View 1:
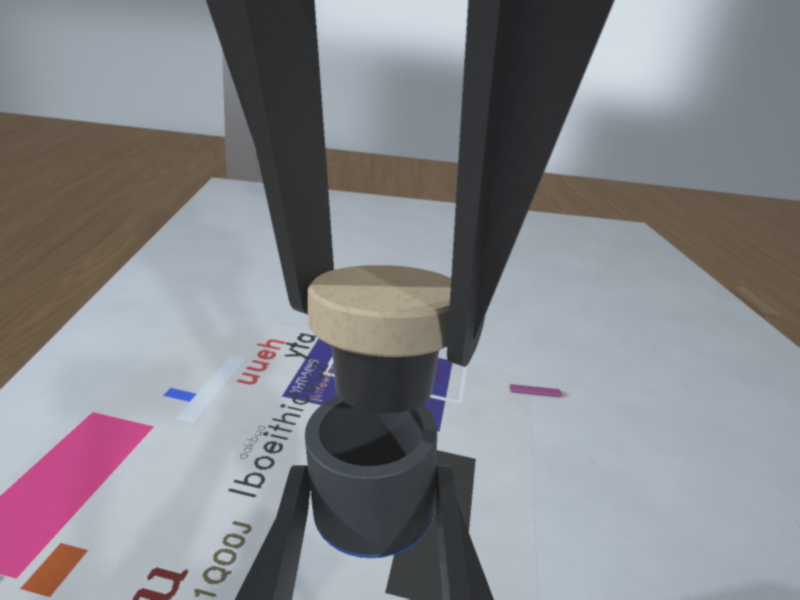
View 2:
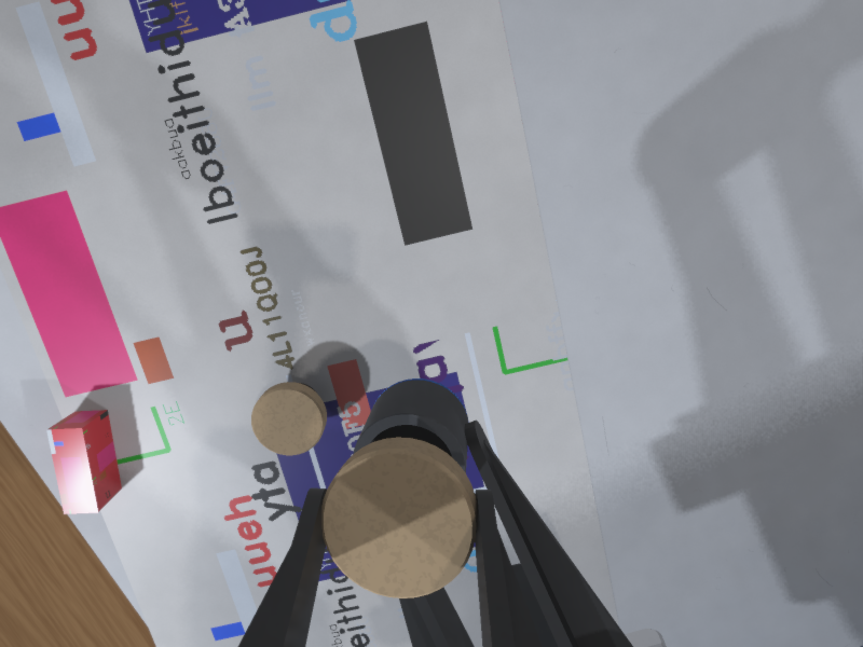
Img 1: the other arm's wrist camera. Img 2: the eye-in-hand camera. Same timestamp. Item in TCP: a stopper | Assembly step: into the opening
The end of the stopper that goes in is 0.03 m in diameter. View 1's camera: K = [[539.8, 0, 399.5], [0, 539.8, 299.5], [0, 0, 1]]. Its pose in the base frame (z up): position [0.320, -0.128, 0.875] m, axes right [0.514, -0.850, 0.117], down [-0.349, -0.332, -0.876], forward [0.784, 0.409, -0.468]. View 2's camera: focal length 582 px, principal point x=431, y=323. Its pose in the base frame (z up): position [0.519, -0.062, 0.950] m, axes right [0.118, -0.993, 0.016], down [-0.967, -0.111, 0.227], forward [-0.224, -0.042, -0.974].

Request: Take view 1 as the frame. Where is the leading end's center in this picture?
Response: x=383, y=387
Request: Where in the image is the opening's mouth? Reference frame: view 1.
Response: x=371, y=427
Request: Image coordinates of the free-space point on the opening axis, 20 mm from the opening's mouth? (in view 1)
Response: x=369, y=371
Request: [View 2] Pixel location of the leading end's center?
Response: x=412, y=481
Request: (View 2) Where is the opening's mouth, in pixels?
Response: x=408, y=466
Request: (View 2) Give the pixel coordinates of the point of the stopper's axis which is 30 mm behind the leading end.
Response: x=397, y=525
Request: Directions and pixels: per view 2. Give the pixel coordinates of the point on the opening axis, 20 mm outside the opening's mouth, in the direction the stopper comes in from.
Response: x=400, y=498
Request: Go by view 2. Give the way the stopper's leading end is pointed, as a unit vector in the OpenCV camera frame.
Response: [0.11, -0.12, 0.99]
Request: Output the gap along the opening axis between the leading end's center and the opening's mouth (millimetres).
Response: 13.9 mm
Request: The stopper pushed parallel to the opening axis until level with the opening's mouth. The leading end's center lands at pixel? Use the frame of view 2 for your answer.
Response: x=417, y=460
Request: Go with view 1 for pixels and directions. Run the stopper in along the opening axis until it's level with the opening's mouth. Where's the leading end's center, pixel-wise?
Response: x=384, y=425
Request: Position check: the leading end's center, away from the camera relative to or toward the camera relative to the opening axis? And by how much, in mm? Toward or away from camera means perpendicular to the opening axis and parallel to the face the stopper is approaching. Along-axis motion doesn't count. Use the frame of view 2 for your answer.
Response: Toward, 3.0 mm
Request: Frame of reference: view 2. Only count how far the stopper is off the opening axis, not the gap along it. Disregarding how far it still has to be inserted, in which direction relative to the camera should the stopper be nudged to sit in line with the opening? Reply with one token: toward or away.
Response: away
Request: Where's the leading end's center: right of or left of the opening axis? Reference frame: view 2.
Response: Right
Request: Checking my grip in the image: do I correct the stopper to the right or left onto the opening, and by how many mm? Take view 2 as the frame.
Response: Left, 2.5 mm
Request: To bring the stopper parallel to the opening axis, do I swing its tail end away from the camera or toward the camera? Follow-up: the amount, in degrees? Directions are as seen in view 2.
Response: Away, 9 deg
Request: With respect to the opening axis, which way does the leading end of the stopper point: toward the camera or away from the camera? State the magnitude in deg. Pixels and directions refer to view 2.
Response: Away, 9 deg
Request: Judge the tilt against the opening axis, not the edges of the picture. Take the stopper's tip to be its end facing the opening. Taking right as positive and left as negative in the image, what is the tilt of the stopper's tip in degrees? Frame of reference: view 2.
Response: 3°
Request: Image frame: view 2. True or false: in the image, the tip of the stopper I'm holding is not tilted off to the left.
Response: True
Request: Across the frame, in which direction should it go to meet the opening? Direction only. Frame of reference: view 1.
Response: left
